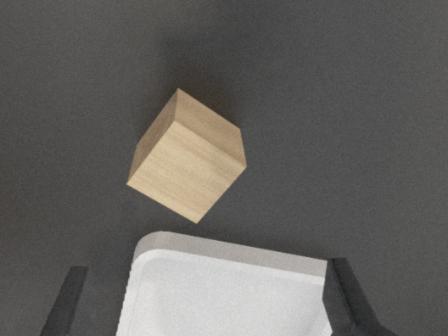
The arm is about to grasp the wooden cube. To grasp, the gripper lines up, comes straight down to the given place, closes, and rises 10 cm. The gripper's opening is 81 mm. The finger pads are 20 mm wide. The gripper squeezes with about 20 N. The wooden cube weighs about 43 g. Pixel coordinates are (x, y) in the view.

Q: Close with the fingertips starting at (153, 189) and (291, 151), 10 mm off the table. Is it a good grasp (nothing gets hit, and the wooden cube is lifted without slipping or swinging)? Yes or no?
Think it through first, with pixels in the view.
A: Way in: clear.
The fingers overlap it by 32 mm from their tips.
They meet a corner or a slope.
That's too steep for friction to hold.
Answer: No
